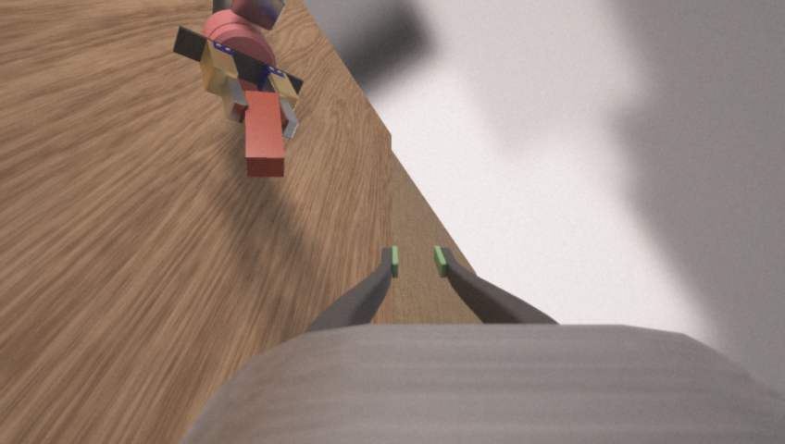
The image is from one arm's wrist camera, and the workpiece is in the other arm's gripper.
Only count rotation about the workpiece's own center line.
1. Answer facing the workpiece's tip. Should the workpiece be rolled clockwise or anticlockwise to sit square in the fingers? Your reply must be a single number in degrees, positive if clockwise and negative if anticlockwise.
+23
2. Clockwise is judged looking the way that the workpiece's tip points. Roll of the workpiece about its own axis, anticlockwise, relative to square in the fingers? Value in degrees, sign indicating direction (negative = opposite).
-23
